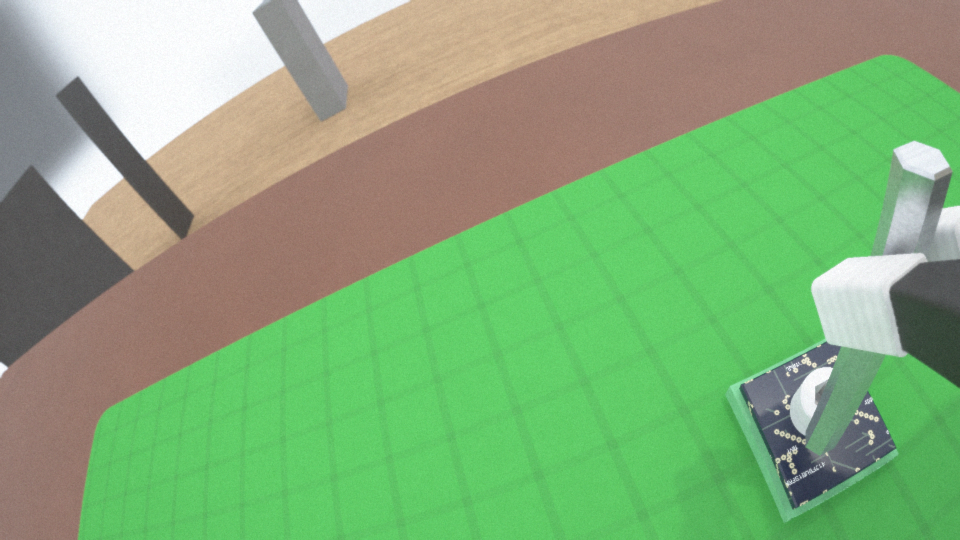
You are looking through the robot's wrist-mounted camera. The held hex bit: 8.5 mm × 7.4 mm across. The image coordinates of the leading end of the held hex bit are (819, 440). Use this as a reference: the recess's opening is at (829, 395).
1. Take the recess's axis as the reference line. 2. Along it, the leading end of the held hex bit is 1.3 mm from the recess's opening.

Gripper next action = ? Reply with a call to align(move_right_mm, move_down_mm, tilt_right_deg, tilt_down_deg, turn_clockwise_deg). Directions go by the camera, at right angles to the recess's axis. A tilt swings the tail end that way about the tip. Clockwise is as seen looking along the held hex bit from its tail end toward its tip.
align(6.0, -10.2, 1, 12, 0)
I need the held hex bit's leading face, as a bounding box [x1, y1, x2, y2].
[807, 427, 831, 453]
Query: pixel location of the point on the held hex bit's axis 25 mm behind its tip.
(848, 382)
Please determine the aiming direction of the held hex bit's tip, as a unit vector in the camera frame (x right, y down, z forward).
[0.33, 0.70, 0.64]
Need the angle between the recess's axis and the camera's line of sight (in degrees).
27
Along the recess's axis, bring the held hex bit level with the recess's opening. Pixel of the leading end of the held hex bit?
(818, 441)
